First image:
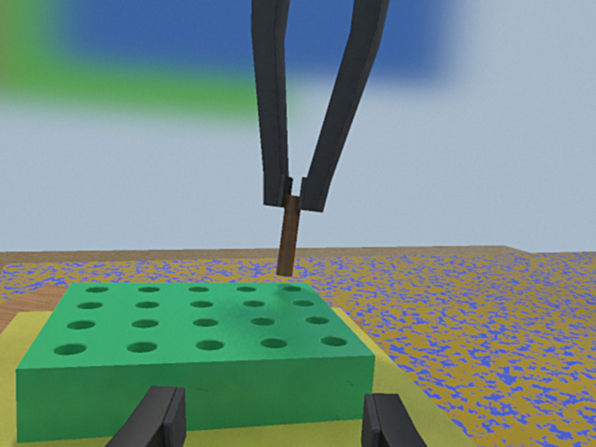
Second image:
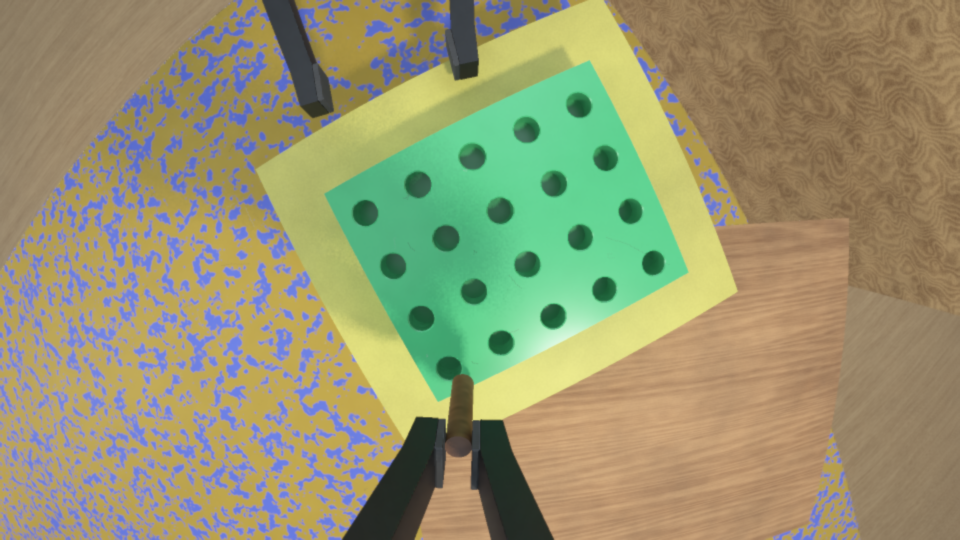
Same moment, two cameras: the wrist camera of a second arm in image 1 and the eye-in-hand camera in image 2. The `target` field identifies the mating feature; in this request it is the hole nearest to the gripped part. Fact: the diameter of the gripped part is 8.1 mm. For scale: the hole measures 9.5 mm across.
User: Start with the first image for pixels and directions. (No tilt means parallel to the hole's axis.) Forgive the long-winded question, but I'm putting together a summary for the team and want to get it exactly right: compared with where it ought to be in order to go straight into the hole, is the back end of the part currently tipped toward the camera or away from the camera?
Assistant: Away
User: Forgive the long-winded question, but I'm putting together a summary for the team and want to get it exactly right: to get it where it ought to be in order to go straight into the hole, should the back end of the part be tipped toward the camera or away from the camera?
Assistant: Toward
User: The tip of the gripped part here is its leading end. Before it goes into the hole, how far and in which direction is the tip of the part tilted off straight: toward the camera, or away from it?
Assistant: 7° toward the camera
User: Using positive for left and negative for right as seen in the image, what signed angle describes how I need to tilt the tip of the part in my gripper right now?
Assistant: -4°
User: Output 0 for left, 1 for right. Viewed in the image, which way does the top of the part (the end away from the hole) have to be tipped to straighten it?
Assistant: 0
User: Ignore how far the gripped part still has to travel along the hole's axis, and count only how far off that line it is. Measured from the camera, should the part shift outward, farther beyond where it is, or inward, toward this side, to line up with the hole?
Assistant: Inward
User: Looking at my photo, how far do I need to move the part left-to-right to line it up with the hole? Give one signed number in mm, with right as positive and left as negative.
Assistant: +4 mm
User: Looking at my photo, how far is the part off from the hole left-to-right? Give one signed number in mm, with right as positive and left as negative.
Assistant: -4 mm
